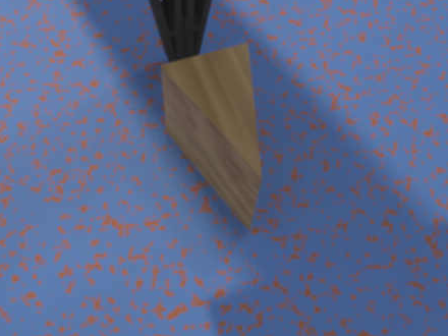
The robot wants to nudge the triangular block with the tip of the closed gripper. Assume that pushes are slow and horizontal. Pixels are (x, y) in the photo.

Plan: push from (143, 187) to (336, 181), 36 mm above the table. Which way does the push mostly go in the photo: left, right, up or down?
right

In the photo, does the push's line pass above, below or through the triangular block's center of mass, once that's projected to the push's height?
Below it

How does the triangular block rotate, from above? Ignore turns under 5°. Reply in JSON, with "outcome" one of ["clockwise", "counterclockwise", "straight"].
{"outcome": "counterclockwise"}
